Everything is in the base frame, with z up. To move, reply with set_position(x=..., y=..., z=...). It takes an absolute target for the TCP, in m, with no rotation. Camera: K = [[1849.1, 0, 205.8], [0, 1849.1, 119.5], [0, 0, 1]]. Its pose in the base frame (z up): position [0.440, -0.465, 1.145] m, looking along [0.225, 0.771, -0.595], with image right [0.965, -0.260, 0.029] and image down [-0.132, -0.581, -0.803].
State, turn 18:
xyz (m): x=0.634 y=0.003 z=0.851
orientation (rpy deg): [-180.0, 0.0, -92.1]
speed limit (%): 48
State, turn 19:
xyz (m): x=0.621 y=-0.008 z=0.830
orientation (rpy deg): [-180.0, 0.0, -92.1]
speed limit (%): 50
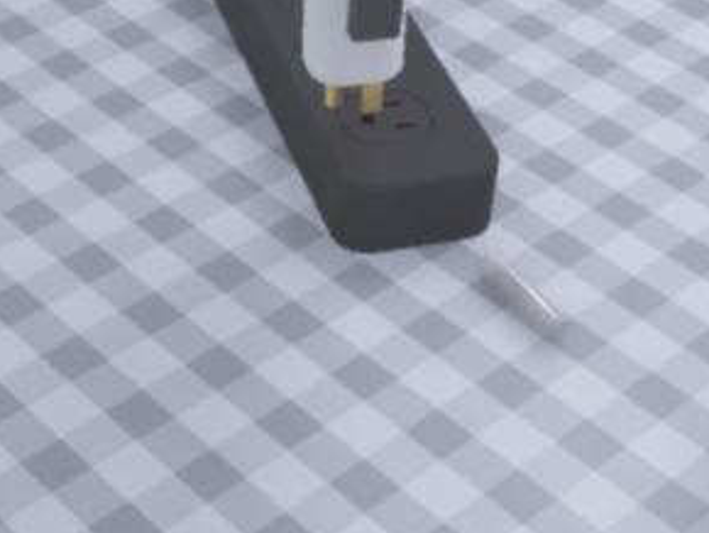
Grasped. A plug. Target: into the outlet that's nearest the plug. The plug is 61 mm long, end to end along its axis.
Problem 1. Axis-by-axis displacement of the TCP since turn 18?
x=-0.013 y=-0.011 z=-0.021
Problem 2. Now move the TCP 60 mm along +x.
set_position(x=0.681, y=-0.008, z=0.830)
